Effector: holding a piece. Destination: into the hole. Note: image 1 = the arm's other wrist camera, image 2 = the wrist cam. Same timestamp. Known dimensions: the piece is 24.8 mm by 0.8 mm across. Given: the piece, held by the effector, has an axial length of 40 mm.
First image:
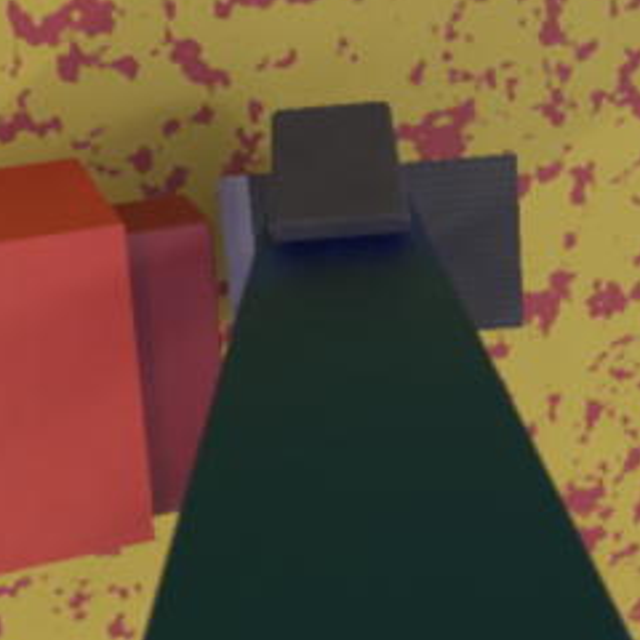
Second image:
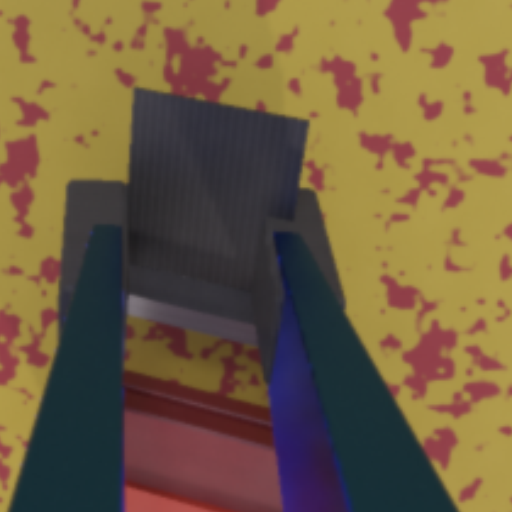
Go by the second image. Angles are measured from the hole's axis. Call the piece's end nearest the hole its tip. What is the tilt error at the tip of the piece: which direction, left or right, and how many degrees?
Right, 4°
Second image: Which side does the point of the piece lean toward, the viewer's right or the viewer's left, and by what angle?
The viewer's right, 4°
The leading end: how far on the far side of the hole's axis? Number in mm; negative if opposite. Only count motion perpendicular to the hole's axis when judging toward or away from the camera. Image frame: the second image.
13.8
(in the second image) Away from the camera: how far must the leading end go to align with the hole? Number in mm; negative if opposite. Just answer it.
-13.8
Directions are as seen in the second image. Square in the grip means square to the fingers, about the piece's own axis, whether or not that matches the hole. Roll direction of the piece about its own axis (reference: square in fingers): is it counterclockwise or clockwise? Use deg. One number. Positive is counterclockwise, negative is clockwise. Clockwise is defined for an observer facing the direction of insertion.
-18
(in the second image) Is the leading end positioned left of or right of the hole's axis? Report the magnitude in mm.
Left, 4.2 mm
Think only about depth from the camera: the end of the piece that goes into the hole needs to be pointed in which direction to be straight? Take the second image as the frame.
Toward the camera
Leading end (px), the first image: (226, 264)
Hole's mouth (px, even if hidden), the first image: (209, 346)
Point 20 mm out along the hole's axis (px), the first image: (355, 319)
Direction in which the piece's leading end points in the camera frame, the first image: [-0.99, 0.08, 0.07]
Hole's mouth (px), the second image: (207, 409)
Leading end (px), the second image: (195, 329)
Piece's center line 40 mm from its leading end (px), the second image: (219, 104)
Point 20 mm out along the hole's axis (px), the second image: (234, 281)
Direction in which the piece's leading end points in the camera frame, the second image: [-0.04, 0.84, 0.54]
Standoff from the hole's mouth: 6.5 mm
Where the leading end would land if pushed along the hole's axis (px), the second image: (187, 367)
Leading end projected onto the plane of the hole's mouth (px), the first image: (181, 272)
